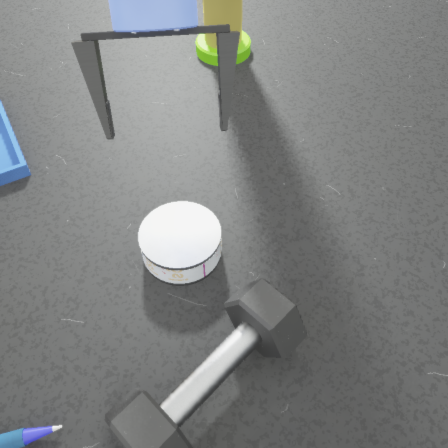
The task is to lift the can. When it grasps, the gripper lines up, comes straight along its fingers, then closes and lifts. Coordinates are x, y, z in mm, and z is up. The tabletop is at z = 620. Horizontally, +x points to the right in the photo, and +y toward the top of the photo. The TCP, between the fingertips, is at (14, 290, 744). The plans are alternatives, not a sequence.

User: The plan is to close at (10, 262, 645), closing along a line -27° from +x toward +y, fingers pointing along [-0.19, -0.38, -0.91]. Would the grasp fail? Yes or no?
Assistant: Yes

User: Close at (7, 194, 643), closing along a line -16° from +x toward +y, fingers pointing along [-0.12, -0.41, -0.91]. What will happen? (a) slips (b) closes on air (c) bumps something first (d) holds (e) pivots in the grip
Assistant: a

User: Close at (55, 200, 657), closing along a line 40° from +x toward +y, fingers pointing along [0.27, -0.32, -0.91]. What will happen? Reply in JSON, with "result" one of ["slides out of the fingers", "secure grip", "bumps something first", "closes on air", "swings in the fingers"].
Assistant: {"result": "closes on air"}

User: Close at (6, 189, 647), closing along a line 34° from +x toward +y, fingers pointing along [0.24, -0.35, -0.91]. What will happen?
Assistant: A finger hits the can on the way in.

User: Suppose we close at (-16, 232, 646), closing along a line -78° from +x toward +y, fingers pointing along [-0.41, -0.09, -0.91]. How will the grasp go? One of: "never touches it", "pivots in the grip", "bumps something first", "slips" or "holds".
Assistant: slips

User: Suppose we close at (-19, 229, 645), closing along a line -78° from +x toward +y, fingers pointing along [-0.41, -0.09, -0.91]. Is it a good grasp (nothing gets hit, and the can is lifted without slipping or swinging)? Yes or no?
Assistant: No

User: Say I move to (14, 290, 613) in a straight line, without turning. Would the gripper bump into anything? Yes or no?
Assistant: Yes

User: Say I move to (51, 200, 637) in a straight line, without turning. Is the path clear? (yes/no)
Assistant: no

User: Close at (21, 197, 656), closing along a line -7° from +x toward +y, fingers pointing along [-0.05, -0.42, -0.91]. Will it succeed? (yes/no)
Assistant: no

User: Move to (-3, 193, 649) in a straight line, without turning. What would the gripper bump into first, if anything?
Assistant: The can

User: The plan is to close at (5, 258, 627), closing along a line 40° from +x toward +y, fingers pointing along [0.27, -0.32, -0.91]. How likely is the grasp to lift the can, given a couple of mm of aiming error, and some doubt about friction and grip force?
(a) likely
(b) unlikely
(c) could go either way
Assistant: c
